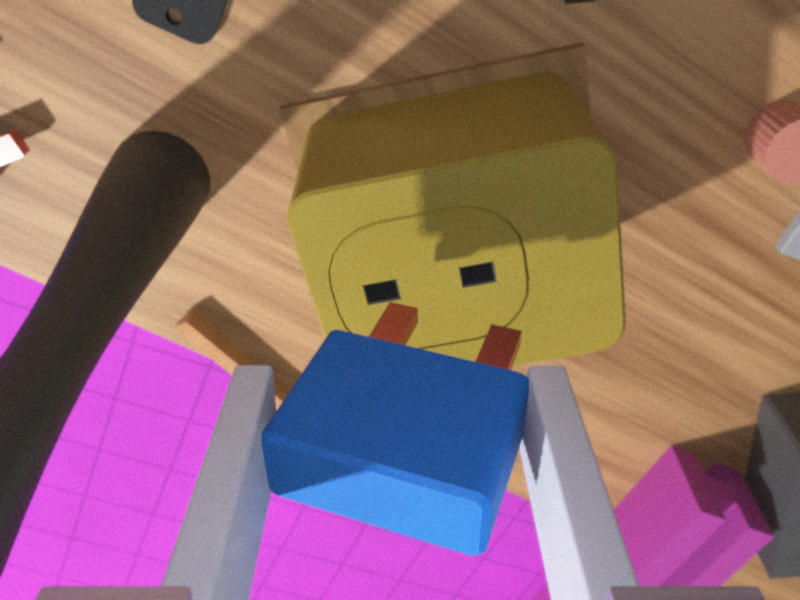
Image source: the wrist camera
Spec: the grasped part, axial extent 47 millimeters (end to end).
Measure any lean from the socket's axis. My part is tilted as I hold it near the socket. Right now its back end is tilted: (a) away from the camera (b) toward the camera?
a
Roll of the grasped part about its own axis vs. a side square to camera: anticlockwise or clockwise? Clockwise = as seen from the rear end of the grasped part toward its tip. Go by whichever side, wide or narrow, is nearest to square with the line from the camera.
Anticlockwise
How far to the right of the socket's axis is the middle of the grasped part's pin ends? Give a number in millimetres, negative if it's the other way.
4.4
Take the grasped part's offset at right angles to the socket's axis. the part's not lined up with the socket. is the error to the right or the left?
to the right
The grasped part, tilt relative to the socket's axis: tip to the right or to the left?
Right
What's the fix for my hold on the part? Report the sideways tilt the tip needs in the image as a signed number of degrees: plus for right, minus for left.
-22°
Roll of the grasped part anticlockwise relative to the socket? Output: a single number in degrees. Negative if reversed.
-12
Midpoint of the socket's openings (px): (429, 283)
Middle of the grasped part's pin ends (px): (454, 321)
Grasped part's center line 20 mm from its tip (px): (423, 386)
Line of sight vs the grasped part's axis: 42°
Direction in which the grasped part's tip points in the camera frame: [0.35, -0.58, 0.74]
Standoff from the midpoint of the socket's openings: 16.1 mm
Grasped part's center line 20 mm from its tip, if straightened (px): (462, 383)
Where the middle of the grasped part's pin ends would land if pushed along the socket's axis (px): (449, 281)
